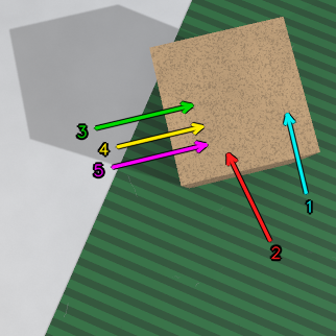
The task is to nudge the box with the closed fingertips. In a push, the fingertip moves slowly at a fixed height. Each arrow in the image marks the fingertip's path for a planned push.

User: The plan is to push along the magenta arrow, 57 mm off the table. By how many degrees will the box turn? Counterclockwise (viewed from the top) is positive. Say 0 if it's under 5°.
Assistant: 18
